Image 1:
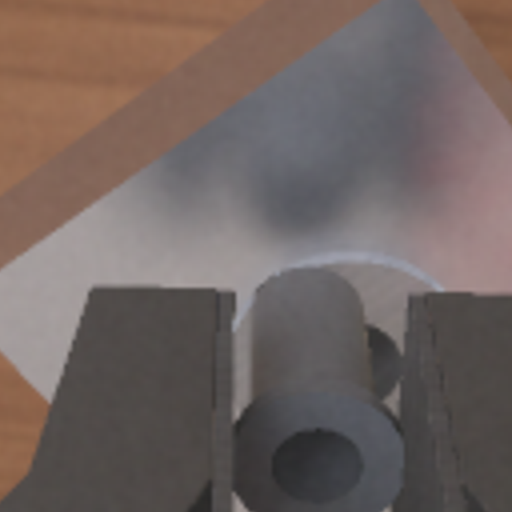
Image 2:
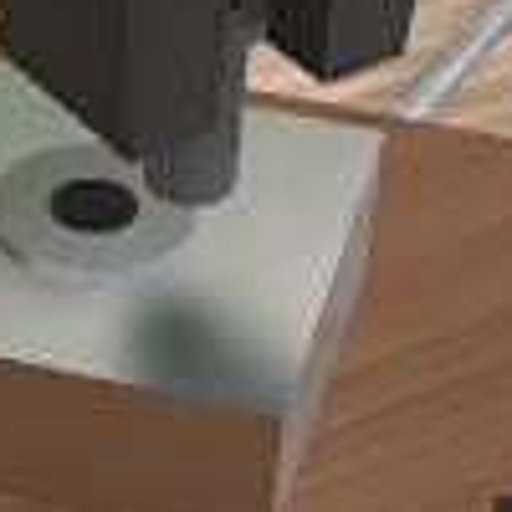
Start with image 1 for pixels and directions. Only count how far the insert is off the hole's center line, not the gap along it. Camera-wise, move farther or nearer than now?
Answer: Farther
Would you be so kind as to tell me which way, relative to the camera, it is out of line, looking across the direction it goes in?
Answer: Toward the camera
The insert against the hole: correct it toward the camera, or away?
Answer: away
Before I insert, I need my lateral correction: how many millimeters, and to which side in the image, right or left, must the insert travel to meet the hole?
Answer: 3.2 mm, right
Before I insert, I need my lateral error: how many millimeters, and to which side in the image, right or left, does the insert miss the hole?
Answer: 3.2 mm, left
